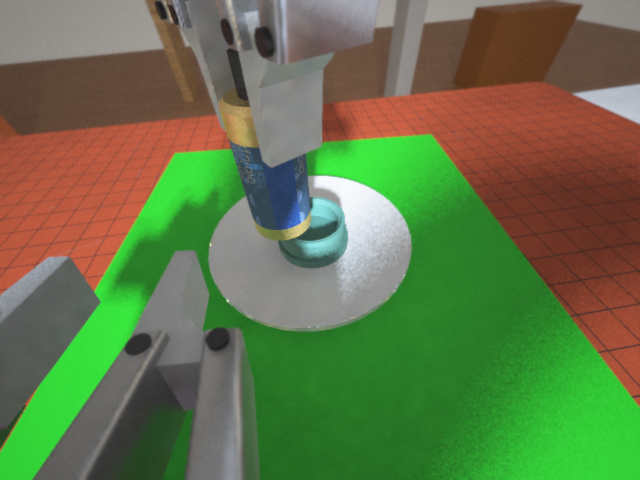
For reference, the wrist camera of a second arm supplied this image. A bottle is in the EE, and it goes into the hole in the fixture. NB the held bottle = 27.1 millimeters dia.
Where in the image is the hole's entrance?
[311, 218]

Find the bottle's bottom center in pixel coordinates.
[284, 223]

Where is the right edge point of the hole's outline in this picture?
[337, 214]

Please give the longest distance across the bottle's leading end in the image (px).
47 px

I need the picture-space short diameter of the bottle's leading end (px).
32 px

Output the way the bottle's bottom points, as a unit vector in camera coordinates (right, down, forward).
[0.04, 0.68, 0.74]

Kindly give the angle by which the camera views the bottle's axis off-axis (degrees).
47°

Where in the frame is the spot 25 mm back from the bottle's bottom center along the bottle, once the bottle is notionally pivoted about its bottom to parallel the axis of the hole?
[275, 180]

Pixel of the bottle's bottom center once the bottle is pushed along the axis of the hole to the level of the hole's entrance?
[286, 233]

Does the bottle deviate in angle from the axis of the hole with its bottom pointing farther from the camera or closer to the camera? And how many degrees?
closer, 1°

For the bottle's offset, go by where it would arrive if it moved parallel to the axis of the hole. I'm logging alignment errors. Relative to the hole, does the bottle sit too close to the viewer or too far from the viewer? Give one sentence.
It sits too close to the viewer.
